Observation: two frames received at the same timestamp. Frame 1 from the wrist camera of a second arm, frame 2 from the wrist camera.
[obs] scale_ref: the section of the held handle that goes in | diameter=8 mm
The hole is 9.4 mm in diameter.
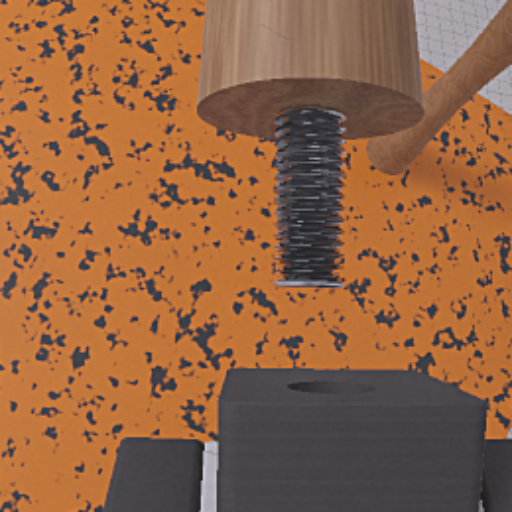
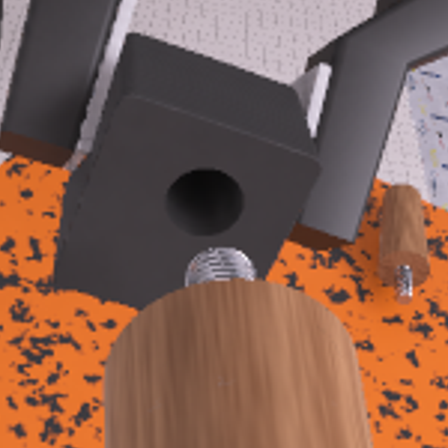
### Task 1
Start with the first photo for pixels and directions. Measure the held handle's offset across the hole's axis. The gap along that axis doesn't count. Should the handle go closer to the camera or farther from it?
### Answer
Closer
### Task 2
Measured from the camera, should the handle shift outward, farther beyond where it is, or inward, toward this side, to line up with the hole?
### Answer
Inward
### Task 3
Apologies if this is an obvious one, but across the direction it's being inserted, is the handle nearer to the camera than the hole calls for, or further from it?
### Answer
further
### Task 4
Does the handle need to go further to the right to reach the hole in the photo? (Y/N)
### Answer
Y
